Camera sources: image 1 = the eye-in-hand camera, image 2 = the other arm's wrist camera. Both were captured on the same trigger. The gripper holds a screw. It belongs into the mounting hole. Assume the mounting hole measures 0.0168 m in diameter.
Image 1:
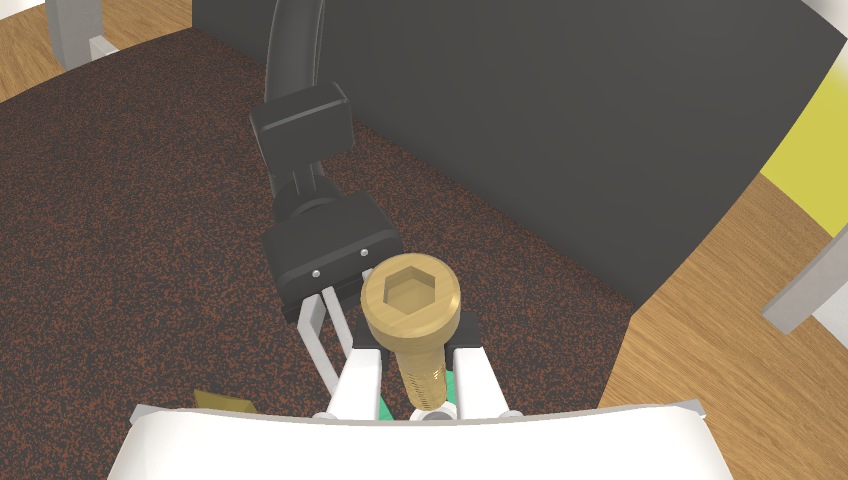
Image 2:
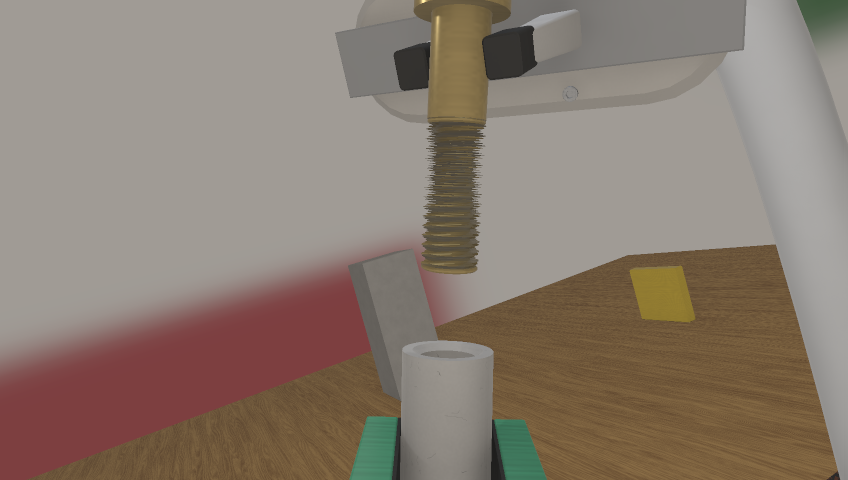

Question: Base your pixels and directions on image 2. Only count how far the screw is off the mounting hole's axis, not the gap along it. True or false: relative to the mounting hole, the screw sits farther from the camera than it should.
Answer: False
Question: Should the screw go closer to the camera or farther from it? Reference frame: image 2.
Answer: Farther
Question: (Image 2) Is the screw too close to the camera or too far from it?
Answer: Too close
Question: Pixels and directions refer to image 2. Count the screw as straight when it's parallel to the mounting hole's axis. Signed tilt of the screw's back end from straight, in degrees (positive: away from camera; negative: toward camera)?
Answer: -6°
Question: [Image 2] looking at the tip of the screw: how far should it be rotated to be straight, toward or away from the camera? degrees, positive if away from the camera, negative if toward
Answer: -6°
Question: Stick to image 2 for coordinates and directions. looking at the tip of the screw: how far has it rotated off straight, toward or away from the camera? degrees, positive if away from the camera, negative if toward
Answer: +6°
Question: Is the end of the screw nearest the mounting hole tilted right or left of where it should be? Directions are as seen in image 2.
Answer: left
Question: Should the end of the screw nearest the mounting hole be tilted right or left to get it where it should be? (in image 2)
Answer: right
